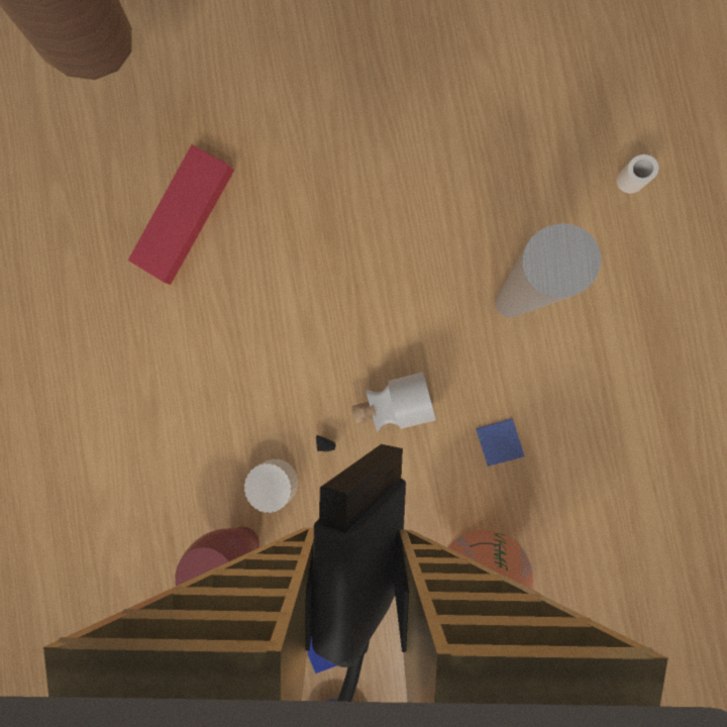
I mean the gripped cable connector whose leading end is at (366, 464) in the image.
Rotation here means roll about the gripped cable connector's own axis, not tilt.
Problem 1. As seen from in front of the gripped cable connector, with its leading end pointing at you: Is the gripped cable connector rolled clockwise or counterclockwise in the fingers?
clockwise
